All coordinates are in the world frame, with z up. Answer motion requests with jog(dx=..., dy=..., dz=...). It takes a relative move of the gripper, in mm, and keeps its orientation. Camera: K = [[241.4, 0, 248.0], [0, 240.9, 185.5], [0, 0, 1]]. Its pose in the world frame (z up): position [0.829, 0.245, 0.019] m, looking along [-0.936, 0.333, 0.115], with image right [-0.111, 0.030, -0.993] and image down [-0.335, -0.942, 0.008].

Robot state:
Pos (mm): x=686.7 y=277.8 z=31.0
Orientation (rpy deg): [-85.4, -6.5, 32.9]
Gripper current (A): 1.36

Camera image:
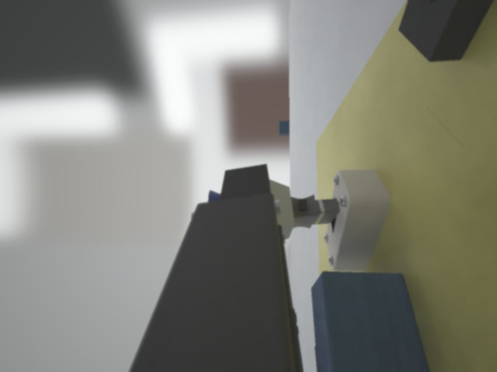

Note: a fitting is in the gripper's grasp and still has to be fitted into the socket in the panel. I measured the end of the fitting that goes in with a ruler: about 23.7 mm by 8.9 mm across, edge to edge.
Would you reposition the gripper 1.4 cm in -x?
jog(dx=-14.0, dy=0.0, dz=0.0)
